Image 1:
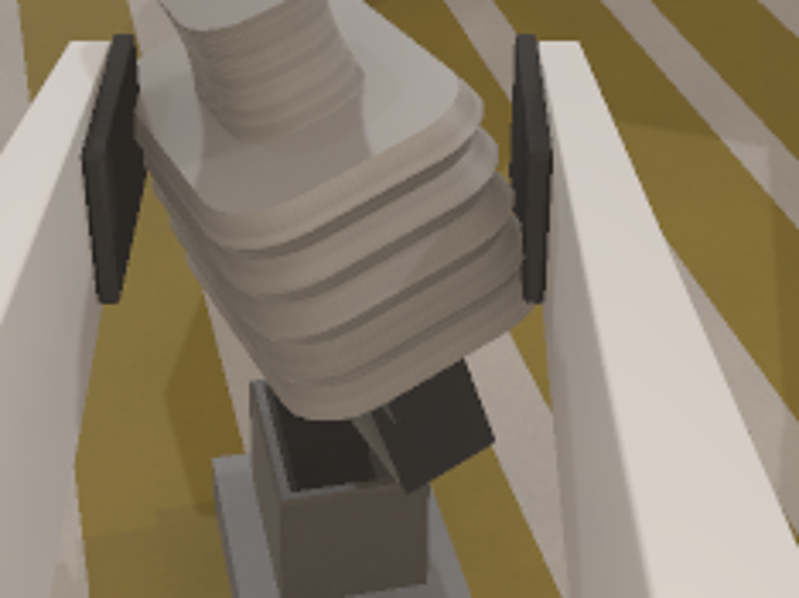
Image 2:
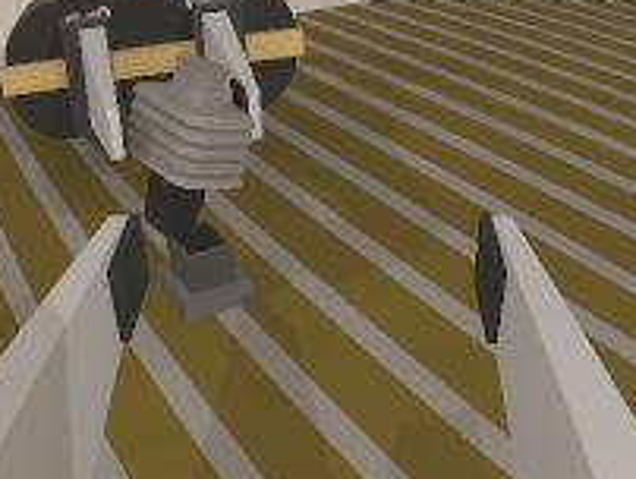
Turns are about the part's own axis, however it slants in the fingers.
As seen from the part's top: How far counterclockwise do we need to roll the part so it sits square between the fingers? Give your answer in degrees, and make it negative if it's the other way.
-25

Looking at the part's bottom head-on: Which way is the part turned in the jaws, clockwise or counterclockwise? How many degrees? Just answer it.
Clockwise, 25°

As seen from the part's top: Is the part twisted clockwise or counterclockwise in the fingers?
Counterclockwise

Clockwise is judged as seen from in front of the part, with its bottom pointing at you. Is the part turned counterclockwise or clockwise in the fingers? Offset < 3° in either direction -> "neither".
Clockwise
